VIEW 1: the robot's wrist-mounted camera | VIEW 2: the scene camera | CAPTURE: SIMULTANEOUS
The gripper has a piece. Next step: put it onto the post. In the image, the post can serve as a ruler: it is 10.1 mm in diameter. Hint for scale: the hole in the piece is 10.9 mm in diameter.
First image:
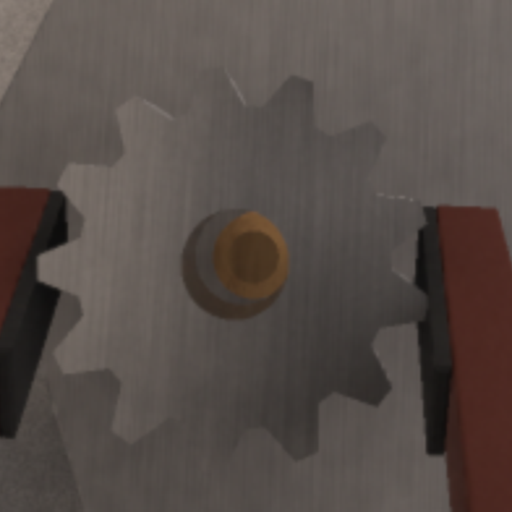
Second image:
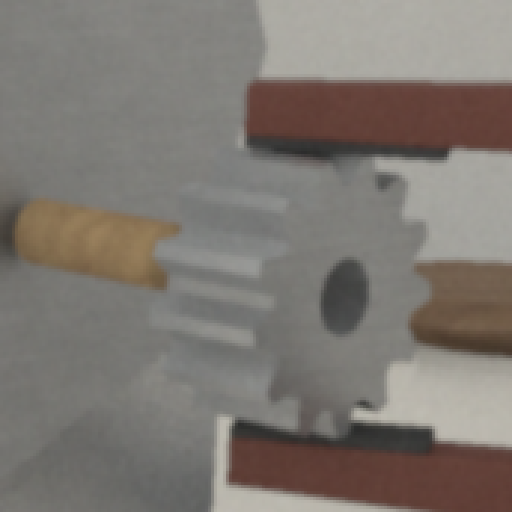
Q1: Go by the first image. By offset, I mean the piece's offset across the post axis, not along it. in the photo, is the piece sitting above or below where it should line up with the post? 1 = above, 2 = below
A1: 1

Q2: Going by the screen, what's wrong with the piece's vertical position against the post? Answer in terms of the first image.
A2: It's high

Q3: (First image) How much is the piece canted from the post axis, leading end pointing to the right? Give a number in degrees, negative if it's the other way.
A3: 0
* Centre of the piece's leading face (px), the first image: [243, 254]
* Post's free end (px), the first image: [253, 257]
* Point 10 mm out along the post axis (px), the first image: [250, 261]
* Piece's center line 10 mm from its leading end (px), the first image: [239, 259]
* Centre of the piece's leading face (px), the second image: [240, 277]
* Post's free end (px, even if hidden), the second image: [178, 259]
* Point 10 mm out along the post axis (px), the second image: [232, 269]
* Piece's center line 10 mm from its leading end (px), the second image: [296, 288]
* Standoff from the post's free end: 12.2 mm
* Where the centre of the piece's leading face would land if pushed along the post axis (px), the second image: [174, 264]
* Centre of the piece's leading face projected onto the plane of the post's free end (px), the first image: [248, 249]
